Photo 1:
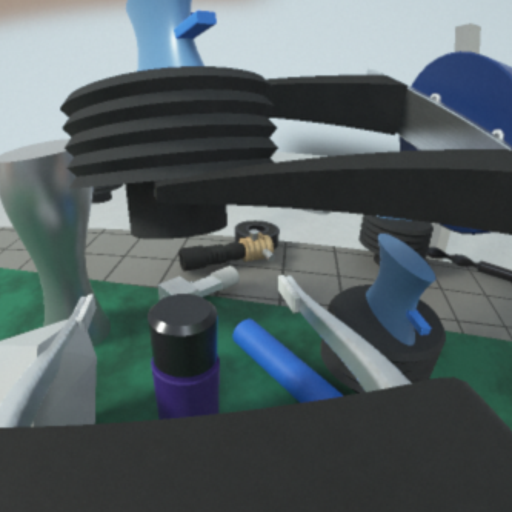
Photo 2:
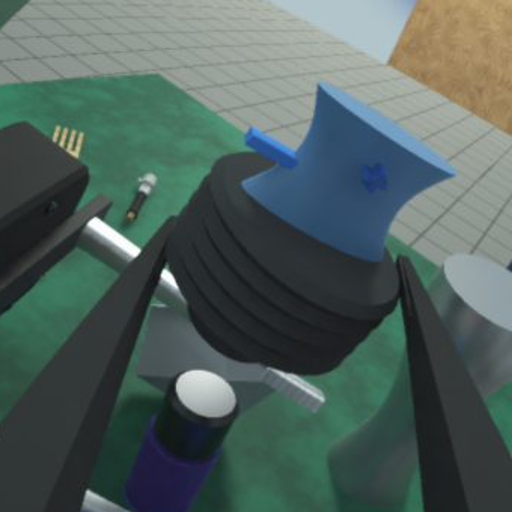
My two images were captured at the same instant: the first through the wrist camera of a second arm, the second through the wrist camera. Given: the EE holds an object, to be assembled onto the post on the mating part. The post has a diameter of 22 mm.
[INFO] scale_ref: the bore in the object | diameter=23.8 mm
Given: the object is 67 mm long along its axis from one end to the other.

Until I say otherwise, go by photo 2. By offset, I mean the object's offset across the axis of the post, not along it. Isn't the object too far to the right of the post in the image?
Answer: No
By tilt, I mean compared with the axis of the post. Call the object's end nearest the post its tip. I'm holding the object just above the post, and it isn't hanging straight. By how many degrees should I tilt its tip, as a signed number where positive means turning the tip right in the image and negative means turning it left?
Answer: 12°
